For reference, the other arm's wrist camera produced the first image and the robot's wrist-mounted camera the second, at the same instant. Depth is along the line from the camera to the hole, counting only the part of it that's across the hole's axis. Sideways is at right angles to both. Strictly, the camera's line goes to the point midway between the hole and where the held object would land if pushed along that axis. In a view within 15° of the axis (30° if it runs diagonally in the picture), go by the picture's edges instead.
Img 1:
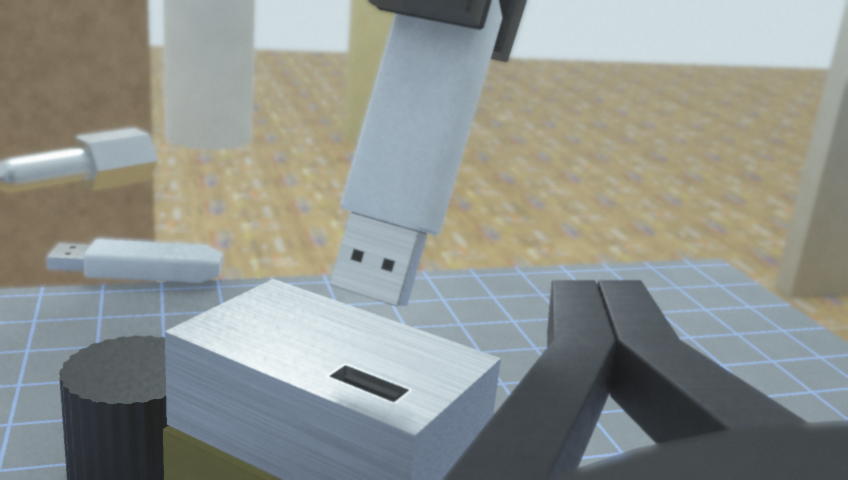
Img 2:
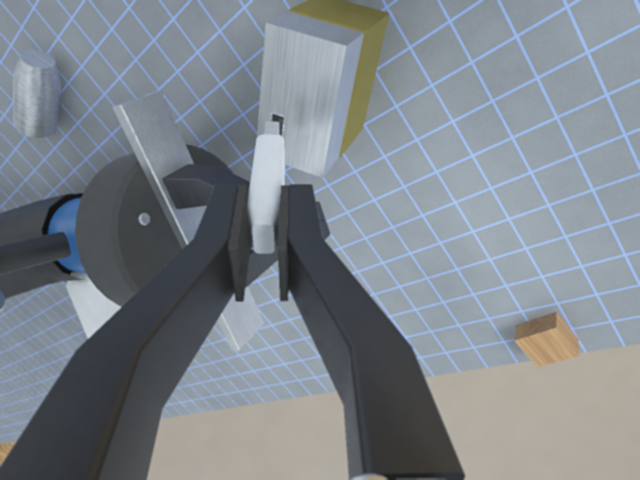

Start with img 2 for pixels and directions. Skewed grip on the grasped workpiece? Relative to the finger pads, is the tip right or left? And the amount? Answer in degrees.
0°
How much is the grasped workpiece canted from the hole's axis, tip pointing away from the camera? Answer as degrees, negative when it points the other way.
15
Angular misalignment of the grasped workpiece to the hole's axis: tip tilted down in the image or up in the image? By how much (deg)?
19° up
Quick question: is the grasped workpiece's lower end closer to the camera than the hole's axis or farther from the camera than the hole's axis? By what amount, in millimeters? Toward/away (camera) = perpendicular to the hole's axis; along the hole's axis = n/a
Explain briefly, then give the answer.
Img 2: tip at [272, 137], hole at [276, 130]
Img 1: tip at [367, 296], hole at [368, 383]
Let g be the gap along the axis, d the offset away from img 2's camera, and s the offset downward in img 2
s ≈ 1.0 mm
In img 2 it looks 2.6 mm out along the axis: 0.58 g + 0.81 d = 2.6
In img 1 it looks 13.3 mm out along the axis: 0.86 g - 0.48 d + 0.19 s = 13.3
Solving: g = 12.2 mm, d = -5.5 mm
Final answer: 5.5 mm closer
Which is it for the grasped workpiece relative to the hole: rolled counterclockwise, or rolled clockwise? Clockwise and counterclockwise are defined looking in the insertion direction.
Counterclockwise
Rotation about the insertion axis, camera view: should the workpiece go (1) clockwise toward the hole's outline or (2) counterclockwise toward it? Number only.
1
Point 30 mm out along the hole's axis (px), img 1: [381, 200]
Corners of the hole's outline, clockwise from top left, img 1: [327, 376], [345, 364], [410, 390], [394, 403]
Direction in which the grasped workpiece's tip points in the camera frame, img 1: [-0.28, 0.96, -0.01]
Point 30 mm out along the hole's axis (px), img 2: [235, 166]
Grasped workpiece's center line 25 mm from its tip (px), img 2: [269, 177]
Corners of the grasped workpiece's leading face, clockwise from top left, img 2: [265, 121], [278, 121], [279, 153], [267, 153]
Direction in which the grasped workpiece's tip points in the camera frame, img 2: [-0.03, -0.65, 0.76]
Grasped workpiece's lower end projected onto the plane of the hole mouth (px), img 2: [287, 124]
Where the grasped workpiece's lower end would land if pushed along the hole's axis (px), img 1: [363, 364]
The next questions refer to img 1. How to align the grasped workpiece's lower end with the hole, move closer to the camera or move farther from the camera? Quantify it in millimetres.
5.5 mm closer
